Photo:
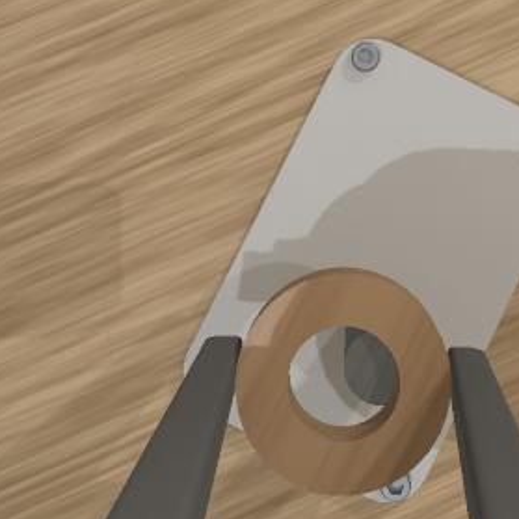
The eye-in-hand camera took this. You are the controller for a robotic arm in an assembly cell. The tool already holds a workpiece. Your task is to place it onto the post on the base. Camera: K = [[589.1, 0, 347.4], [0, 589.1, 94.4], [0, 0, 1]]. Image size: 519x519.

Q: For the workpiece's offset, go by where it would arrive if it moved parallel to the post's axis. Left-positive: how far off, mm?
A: 6 mm
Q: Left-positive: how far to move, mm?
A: -6 mm
